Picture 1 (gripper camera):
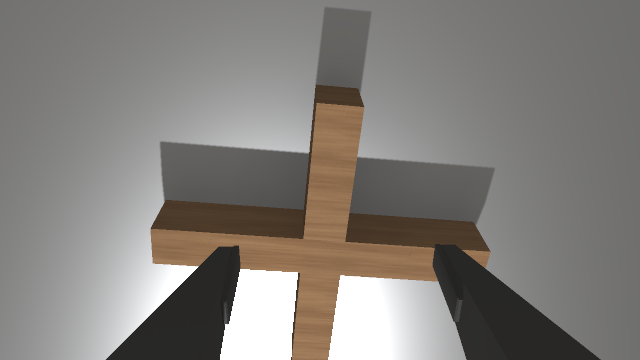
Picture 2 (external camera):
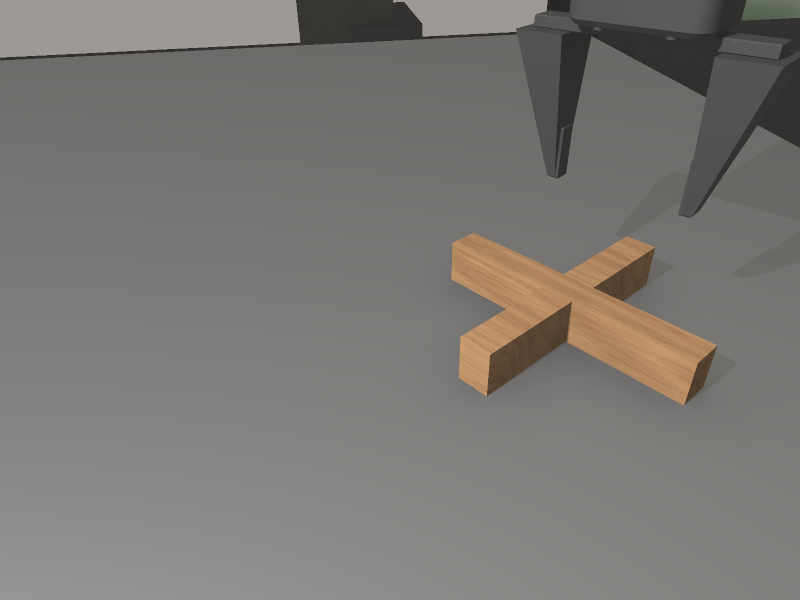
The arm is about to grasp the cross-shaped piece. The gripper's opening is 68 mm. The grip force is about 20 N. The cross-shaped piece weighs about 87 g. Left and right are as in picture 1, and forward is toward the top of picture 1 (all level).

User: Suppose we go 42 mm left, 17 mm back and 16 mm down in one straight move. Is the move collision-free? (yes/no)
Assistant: yes
